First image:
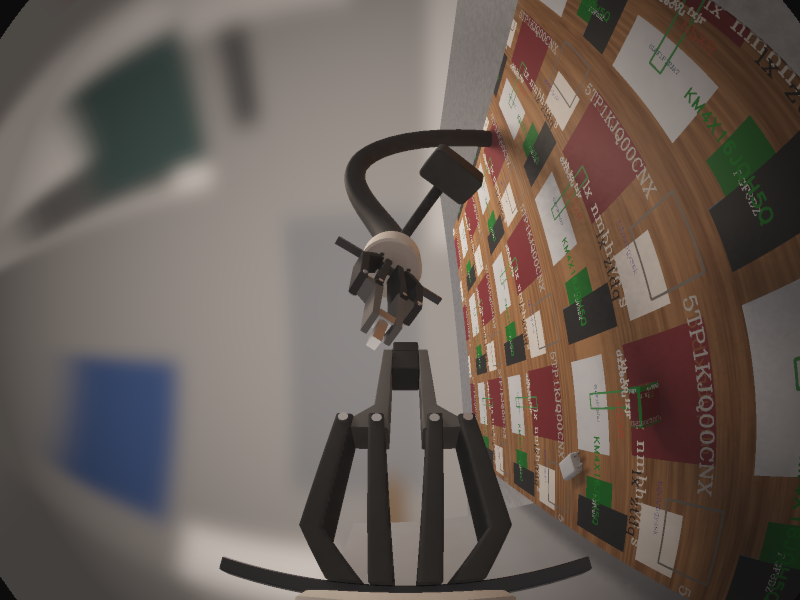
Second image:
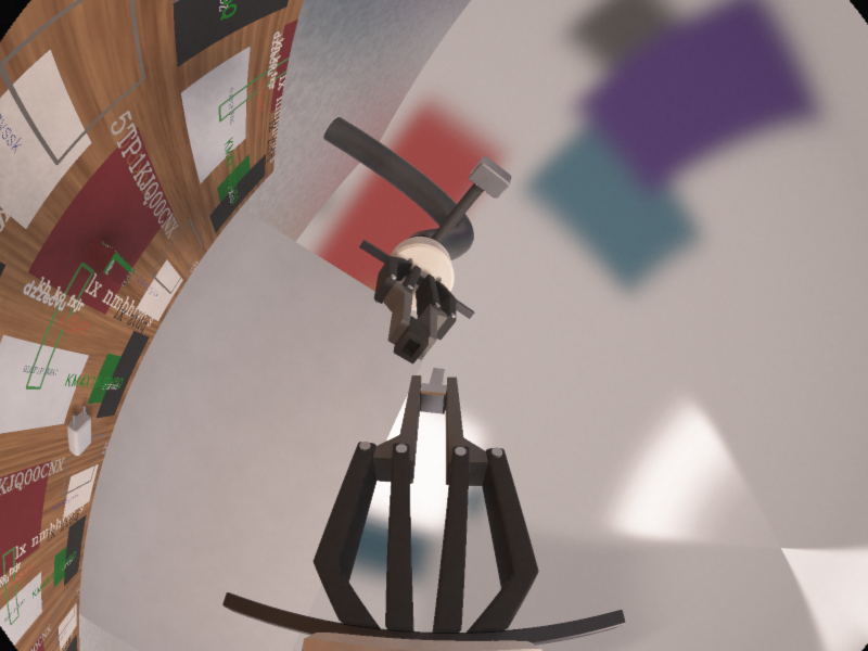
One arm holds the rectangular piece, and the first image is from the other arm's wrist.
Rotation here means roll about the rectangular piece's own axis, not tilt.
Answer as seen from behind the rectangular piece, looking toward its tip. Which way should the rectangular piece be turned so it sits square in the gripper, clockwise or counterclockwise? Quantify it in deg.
0 degrees
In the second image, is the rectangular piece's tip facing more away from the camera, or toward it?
away
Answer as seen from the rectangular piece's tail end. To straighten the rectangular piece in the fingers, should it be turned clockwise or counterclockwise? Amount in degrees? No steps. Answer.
0 degrees
